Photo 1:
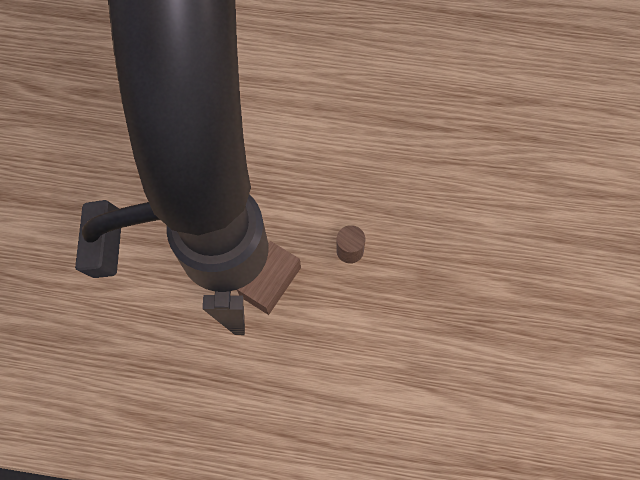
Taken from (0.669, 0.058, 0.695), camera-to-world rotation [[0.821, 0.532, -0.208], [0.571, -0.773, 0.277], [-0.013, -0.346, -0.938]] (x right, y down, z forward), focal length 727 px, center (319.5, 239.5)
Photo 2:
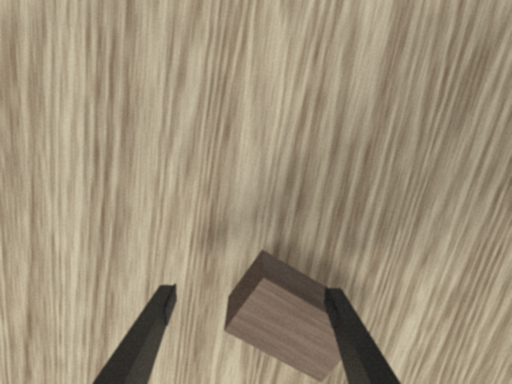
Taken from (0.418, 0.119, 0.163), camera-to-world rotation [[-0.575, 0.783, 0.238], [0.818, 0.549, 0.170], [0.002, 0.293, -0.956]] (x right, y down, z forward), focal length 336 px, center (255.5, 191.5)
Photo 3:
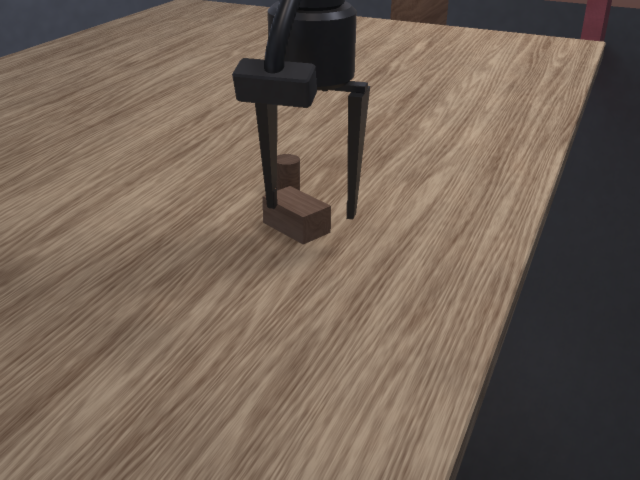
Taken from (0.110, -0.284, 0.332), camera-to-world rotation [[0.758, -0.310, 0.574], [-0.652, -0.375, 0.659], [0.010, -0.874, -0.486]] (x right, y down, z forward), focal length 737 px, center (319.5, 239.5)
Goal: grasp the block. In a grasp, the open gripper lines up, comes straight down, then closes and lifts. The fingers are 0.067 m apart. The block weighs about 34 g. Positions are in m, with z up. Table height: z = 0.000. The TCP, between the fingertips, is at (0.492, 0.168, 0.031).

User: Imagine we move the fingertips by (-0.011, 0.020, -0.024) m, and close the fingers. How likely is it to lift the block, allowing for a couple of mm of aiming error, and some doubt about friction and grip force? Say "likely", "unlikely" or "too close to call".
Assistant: unlikely

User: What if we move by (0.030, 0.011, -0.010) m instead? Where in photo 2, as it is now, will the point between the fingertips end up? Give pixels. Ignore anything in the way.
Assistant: (234, 334)
